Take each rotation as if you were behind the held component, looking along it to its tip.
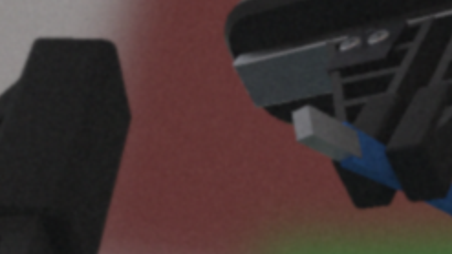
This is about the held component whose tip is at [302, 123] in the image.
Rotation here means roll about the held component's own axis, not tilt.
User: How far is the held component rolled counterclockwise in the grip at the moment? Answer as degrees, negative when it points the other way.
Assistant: -13.3
